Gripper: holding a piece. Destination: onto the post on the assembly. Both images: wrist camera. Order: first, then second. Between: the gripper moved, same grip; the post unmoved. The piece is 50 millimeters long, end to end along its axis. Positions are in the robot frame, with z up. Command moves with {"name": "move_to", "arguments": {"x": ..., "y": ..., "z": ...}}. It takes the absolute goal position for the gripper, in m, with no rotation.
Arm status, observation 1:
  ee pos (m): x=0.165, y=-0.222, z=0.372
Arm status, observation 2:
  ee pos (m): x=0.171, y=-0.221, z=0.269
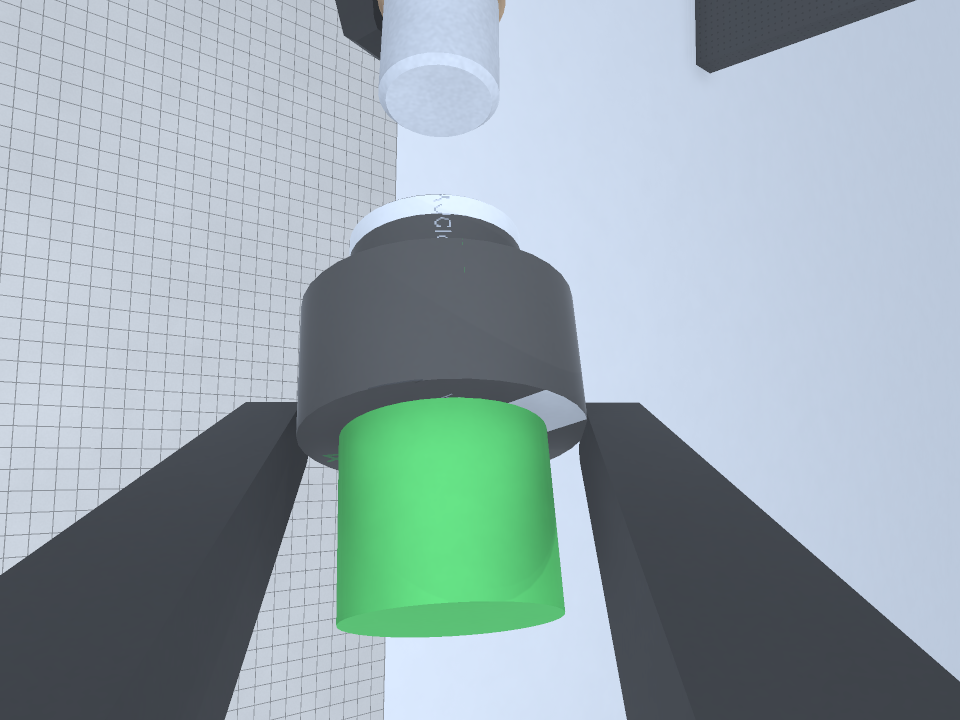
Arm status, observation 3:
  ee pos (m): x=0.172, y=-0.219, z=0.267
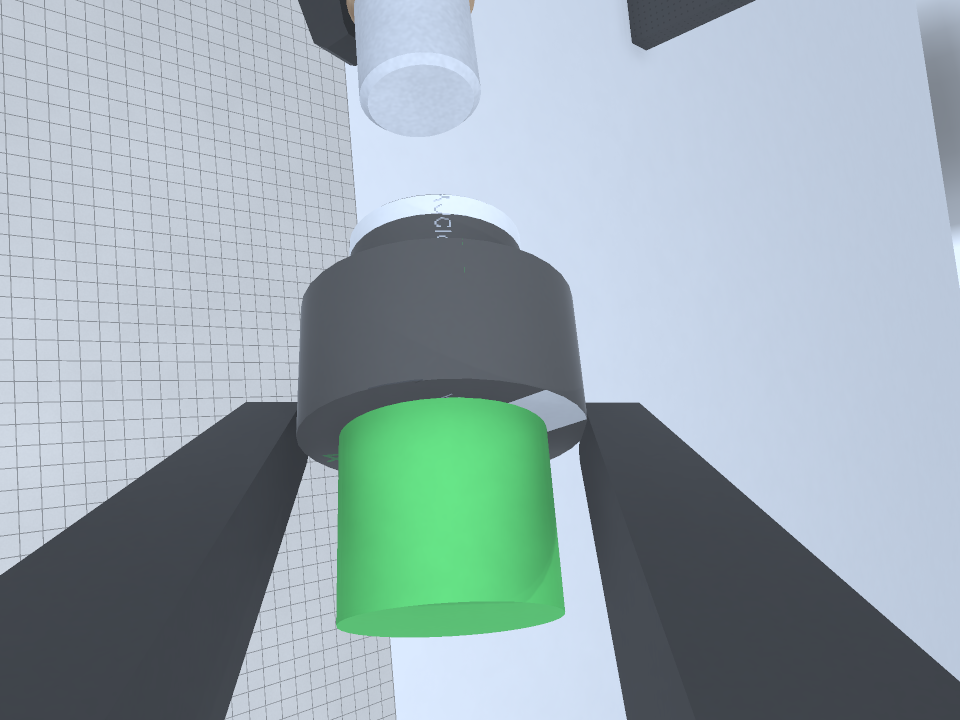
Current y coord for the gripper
-0.219 m
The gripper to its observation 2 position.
{"name": "move_to", "arguments": {"x": 0.171, "y": -0.221, "z": 0.269}}
